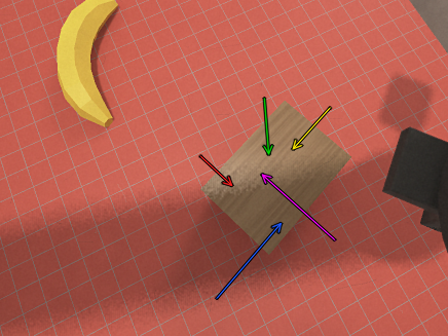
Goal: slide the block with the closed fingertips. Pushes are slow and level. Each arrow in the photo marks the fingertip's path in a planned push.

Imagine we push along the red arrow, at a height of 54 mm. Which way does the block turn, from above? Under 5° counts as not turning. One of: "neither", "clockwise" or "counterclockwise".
counterclockwise
